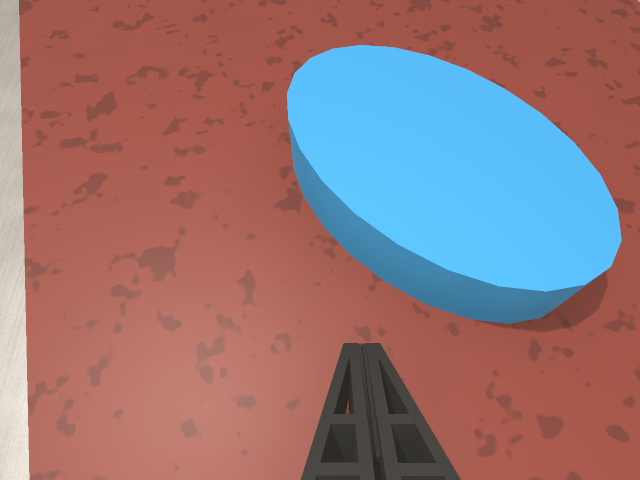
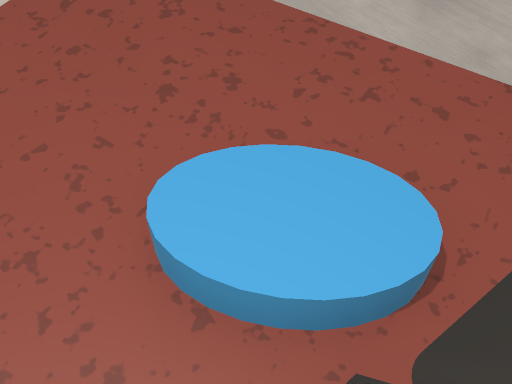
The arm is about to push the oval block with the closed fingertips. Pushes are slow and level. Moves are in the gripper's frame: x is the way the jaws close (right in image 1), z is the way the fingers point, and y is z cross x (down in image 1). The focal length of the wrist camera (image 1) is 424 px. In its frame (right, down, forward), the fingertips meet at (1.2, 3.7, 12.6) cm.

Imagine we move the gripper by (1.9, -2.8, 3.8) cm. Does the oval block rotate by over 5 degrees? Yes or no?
No

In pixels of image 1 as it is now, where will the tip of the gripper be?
(410, 225)

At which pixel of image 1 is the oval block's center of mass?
(428, 171)

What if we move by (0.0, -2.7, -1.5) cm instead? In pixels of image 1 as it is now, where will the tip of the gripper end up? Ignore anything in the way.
(369, 317)
